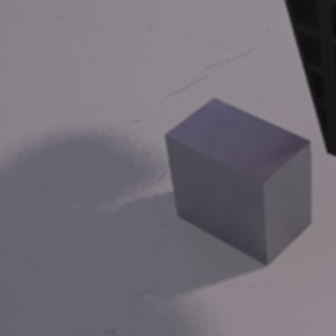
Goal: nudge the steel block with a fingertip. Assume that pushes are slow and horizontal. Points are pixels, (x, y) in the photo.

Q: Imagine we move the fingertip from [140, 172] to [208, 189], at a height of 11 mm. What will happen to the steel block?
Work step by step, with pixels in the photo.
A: In the photo, it goes mostly right.
The center of mass is at [240, 180]. Projected to the push's height, it's at [241, 198].
The push's line passes through the center of mass.
Pushing right, through the center of mass, slides it with almost no turn.
Answer: It slides along with almost no turn.
